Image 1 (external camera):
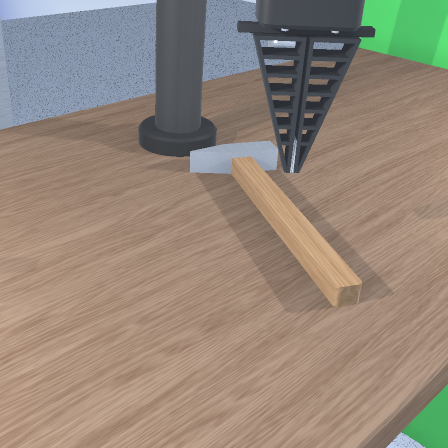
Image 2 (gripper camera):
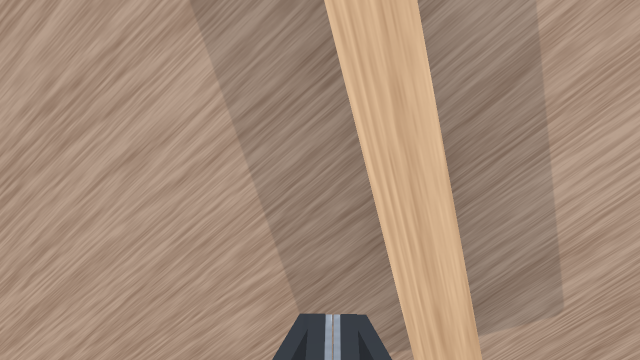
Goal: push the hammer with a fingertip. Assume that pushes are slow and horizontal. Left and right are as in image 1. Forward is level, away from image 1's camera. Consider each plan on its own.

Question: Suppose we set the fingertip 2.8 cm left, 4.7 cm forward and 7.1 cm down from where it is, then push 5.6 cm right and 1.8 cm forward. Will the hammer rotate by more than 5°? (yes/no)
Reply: yes

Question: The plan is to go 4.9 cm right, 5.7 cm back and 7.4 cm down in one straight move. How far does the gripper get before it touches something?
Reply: About 8.6 cm

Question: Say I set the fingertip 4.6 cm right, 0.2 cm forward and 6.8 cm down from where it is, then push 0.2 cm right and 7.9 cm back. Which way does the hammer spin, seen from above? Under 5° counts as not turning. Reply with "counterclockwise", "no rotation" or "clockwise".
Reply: no rotation

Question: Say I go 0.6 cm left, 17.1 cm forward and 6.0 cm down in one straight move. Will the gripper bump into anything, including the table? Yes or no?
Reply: Yes

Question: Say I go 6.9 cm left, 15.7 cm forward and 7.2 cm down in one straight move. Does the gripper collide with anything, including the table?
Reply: Yes.
